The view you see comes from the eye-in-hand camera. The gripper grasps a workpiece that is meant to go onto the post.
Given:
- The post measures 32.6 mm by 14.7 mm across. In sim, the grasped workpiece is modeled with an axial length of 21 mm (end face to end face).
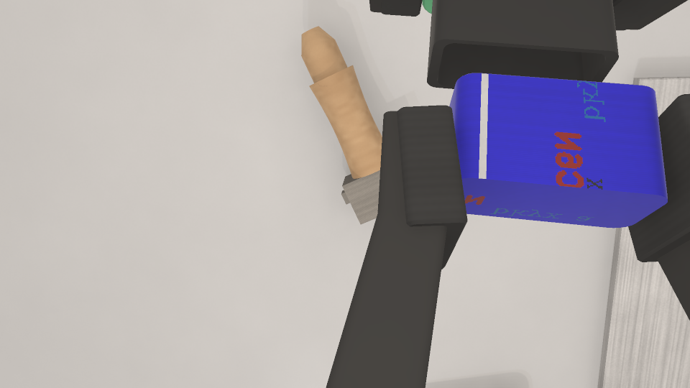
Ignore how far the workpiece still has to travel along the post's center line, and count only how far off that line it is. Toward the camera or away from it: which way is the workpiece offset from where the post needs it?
Away

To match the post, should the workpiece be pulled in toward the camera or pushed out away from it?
Pulled in

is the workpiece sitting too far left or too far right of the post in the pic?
too far right

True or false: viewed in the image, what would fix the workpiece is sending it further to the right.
False

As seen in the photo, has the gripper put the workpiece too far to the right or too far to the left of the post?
It has put it too far to the right.

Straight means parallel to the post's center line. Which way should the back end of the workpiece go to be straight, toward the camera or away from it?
Toward the camera, by 2.0°.

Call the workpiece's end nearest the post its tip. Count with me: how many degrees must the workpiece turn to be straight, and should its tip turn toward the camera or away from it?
2.0 degrees, away from the camera.

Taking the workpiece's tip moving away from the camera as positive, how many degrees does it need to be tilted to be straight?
2.0°
